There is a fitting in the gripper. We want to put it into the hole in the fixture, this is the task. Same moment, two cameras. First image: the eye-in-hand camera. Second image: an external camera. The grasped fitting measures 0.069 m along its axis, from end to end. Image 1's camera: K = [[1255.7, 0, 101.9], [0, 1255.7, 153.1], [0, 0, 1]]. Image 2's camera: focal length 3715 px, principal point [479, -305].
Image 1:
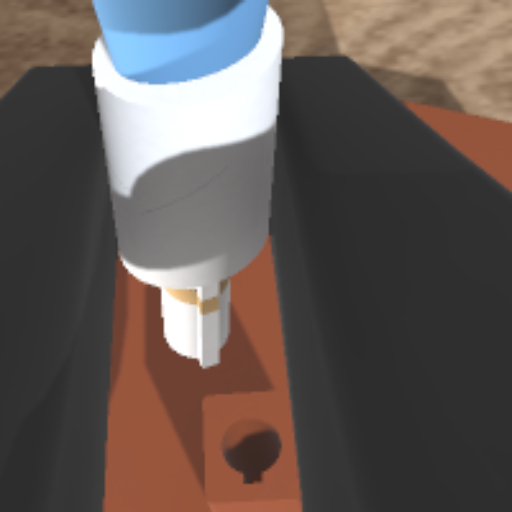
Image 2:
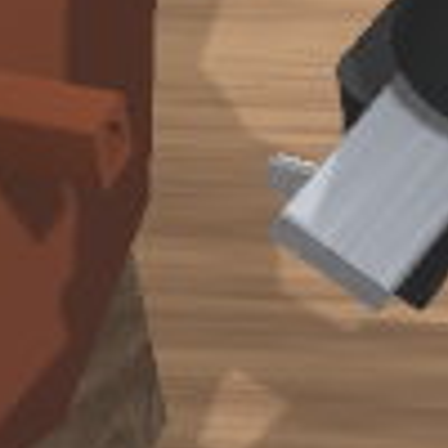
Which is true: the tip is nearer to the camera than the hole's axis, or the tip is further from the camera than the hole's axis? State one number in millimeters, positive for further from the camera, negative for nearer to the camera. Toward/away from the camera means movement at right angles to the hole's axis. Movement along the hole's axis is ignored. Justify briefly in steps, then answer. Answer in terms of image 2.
Image 2: tip at [275, 173], hole at [113, 143]
Image 1: tip at [196, 329], hole at [251, 445]
Let g be the gap along the axis, d the offset away from image 2's camera, and s the offset downward in image 2
s ≈ -0.2 mm
In image 2 it looks 22.8 mm out along the axis: 0.9 g + 0.43 d = 22.8
In image 1 it looks 10.3 mm out along the axis: 0.36 g + 0.81 d + 0.46 s = 10.3
Solving: g = 24.4 mm, d = 2.0 mm
Final answer: 2.0

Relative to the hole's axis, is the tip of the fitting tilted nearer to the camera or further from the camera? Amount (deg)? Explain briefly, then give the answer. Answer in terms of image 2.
Tip at [275, 173]
10 mm back along its center line: [336, 190]
If it were straight, that would be at [341, 186]
The difference has a component of 3.3 px nearer to the camera
At about 2.69 px/mm, that's 3.3 / 2.69 = 1.2 mm
Its back end leans asin(1.2 / 10) = 7° that way, so its tip points further from the camera
Final answer: 7 degrees further

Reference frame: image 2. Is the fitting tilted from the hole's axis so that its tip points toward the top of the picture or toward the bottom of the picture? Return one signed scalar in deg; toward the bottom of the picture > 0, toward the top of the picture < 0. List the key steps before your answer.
Tip at [275, 173]
10 mm back along its center line: [336, 190]
If it were straight, that would be at [341, 186]
The difference has a component of 5.6 px toward the bottom of the picture
At about 7.33 px/mm, that's 5.6 / 7.33 = 0.8 mm
Its back end leans asin(0.8 / 10) = 5° that way, so its tip points toward the top of the picture
Final answer: -5

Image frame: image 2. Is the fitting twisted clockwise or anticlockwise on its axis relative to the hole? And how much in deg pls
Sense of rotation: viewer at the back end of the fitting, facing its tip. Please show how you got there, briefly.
Across its tip, its midline runs from [266, 188] to [284, 157]
Matched to the hole, that would run from [265, 185] to [285, 161]
So it's rolled about 17° anticlockwise
Final answer: 17 degrees anticlockwise

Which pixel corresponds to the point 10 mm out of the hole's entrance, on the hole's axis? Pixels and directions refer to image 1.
[238, 407]

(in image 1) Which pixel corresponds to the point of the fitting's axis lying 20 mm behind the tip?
[192, 213]

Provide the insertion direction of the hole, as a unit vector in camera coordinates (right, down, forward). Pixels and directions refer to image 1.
[0.22, 0.54, 0.81]

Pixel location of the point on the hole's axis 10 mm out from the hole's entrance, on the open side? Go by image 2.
[177, 155]

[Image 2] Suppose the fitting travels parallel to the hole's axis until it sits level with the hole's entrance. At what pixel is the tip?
[120, 142]

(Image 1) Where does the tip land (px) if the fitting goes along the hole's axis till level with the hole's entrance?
[234, 433]

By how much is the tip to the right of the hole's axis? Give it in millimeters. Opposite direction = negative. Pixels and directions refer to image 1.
-1.2

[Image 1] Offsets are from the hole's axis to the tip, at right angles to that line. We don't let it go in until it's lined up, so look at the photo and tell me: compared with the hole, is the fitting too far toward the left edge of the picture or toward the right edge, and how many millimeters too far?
Toward the left edge, 1.2 mm

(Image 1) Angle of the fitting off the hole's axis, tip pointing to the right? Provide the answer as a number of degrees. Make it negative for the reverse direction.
-7

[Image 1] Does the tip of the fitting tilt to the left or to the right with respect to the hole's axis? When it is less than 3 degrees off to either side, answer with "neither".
left
